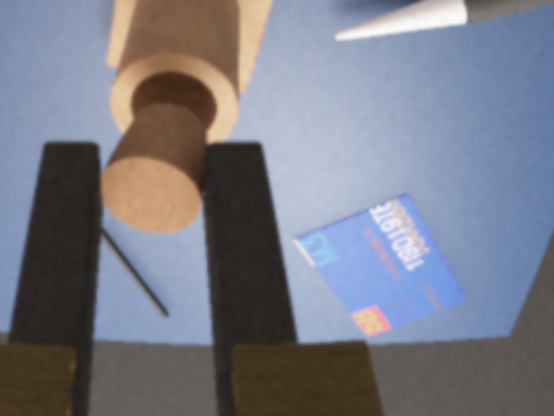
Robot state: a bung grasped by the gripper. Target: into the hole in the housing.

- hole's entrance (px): (173, 108)
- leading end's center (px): (169, 134)
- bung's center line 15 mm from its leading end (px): (156, 173)
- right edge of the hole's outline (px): (217, 114)
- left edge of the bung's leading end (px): (131, 126)
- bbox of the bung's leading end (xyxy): [131, 103, 208, 164]
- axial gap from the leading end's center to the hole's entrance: 11.8 mm
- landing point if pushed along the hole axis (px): (173, 107)
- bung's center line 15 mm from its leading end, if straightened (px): (163, 173)
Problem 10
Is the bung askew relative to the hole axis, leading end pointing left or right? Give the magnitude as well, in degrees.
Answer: 6.4° right
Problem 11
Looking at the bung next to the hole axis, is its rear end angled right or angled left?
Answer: left
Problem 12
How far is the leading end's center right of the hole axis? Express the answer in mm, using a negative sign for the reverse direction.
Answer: 0.0
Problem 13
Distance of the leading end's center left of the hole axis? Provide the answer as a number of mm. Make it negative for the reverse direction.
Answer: 0.0
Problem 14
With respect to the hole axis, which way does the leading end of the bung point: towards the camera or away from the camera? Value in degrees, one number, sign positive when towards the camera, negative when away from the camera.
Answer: 2.0
